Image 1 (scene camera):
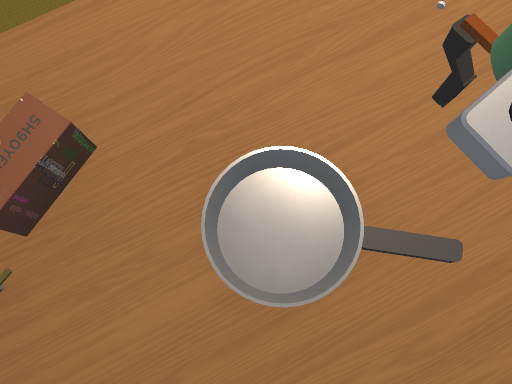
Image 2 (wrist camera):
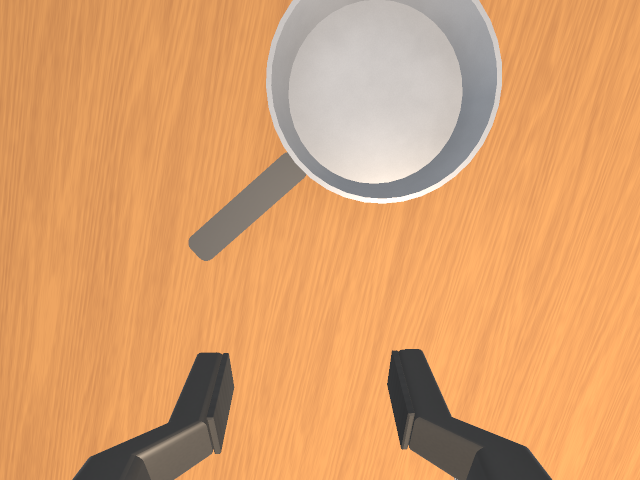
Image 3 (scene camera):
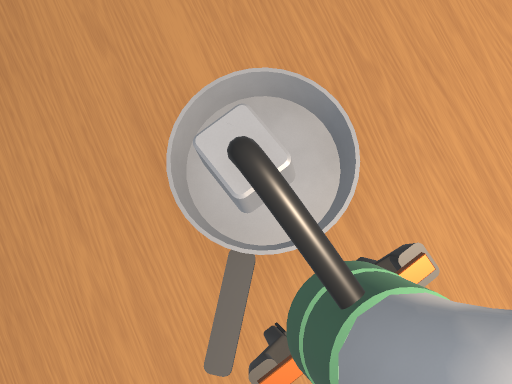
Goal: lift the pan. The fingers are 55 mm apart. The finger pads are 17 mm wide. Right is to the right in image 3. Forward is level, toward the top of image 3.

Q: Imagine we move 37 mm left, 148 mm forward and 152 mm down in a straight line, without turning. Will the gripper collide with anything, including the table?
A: No
